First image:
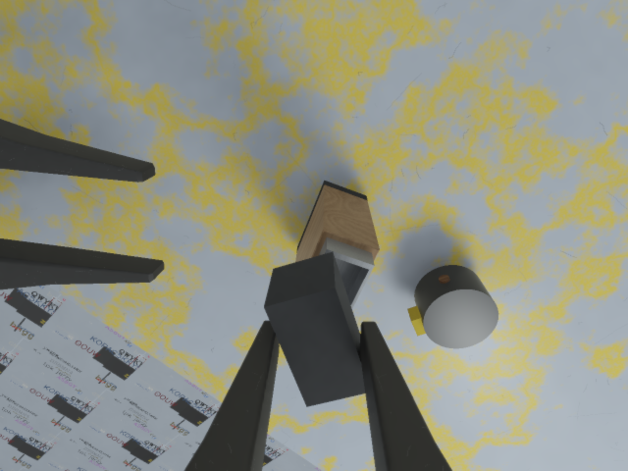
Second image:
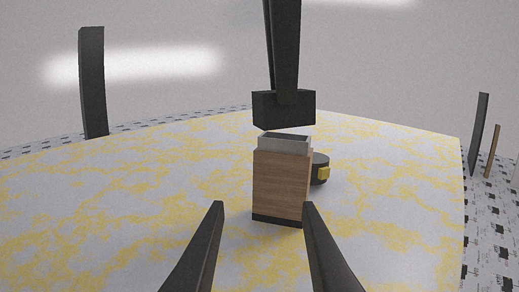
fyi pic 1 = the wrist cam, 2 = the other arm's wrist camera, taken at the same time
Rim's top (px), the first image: (332, 296)
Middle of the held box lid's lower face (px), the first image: (320, 307)
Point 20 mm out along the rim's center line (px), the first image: (332, 320)
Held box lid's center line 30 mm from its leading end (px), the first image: (319, 345)
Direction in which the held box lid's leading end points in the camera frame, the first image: [0.02, -0.38, 0.92]
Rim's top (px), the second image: (285, 136)
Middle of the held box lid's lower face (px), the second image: (284, 124)
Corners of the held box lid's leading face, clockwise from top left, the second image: (252, 125), (300, 119), (315, 124), (264, 131)
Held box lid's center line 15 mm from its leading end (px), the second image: (283, 109)
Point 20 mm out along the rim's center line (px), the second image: (286, 117)
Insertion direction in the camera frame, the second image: [-0.03, 0.95, 0.30]
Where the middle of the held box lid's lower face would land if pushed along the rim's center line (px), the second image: (283, 137)
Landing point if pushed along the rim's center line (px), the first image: (320, 292)

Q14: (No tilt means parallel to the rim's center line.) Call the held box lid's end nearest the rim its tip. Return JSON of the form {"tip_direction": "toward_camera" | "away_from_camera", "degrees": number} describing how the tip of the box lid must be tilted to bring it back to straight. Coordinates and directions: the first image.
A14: {"tip_direction": "toward_camera", "degrees": 3}

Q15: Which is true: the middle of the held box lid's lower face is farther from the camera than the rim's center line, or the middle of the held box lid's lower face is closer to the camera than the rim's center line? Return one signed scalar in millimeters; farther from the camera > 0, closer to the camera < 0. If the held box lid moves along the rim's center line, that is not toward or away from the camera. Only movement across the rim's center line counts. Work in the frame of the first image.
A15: -2.9

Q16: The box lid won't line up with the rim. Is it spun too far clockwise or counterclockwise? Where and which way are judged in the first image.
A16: It's spun 38° too far counterclockwise.

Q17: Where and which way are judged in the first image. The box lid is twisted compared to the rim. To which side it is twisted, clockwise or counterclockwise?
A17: Counterclockwise

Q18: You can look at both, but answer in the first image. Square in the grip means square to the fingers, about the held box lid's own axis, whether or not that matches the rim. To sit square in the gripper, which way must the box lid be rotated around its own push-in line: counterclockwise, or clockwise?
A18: It must be rotated clockwise, by 18 degrees.

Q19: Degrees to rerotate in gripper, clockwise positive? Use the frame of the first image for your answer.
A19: +18°
